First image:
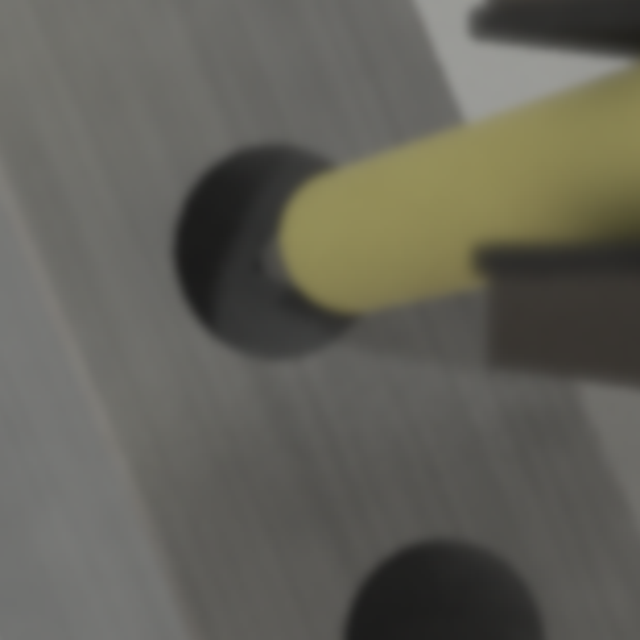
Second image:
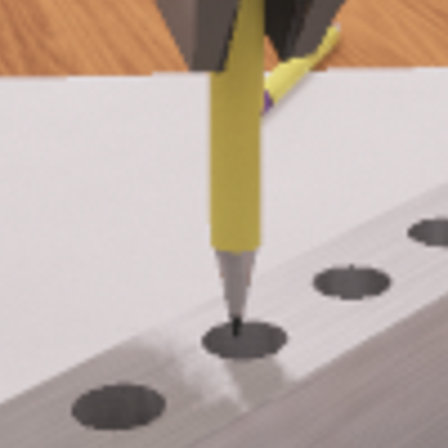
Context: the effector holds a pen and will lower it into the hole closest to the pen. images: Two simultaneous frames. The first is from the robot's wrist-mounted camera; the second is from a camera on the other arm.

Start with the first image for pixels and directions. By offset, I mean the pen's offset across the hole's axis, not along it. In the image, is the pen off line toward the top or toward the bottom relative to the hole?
Toward the bottom
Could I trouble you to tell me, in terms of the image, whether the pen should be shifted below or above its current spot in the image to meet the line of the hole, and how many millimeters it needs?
Above, 1 mm
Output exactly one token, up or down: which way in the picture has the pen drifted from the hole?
down
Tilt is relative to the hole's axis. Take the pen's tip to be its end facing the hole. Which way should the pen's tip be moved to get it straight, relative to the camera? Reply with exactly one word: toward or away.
toward
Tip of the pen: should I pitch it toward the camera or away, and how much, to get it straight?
Toward, 5°
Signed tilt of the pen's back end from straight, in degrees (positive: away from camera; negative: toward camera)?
-5°
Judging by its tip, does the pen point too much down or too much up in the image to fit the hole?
down
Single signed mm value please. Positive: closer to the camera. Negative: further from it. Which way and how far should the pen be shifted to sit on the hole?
-1
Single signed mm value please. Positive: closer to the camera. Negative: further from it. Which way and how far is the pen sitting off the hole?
1
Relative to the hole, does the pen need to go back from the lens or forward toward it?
Back from the lens, 1 mm.
